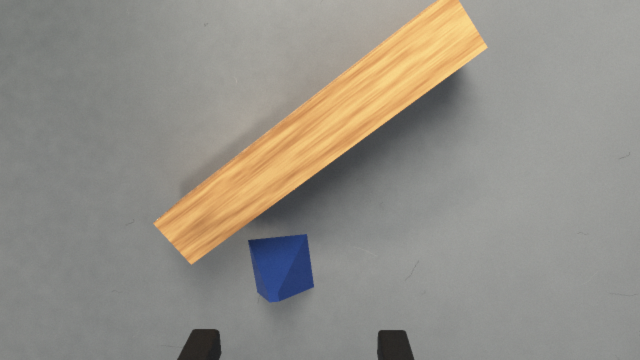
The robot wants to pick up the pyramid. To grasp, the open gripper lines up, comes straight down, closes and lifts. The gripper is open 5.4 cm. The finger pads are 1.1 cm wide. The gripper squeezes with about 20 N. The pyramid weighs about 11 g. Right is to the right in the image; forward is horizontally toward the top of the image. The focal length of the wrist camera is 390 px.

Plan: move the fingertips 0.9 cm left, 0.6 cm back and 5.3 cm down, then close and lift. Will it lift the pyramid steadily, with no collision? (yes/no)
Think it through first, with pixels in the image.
Open fingertips: (231, 277) and (343, 277)
Their height above the table: 1.9 cm
Way in: clear.
The fingers overlap it by 1.3 cm from their tips.
Width at the pads: 1.4 cm
Once gripped, the pads press on it about 25° from head-on.
Weight: about 11 g
Center of mass: (279, 272), 0.2 cm horizontally from the middle of where it's gripped
The pads can hold that.
Answer: yes
